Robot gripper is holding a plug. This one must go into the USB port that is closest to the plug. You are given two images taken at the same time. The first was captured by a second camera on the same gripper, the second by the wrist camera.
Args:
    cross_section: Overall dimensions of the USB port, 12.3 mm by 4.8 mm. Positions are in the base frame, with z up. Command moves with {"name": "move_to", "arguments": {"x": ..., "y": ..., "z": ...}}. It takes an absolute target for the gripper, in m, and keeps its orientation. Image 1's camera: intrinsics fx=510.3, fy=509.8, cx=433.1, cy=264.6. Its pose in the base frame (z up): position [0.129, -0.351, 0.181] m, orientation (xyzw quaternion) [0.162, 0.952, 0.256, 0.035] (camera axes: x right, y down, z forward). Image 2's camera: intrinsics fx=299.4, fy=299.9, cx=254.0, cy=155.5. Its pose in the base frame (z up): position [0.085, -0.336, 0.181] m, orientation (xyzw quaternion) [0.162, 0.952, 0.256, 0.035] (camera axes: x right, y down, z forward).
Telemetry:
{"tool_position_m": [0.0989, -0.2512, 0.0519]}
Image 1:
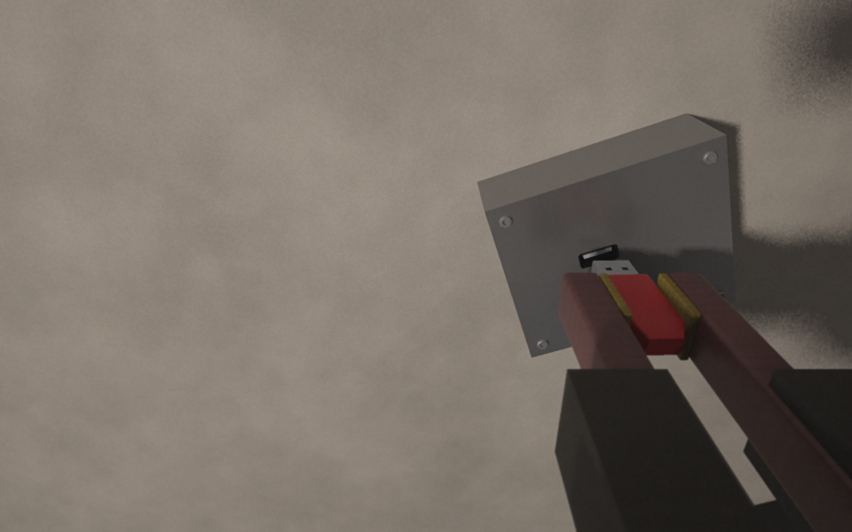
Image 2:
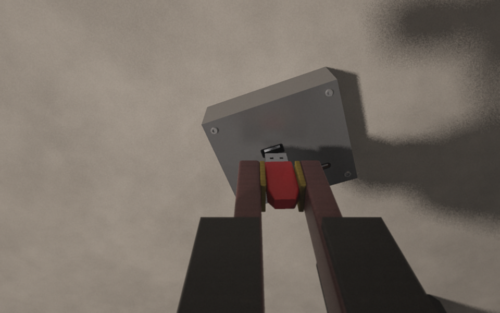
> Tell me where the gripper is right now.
[0.0989, -0.2512, 0.0519]

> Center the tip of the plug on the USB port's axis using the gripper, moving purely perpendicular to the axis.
{"name": "move_to", "arguments": {"x": 0.1001, "y": -0.2506, "z": 0.0519}}
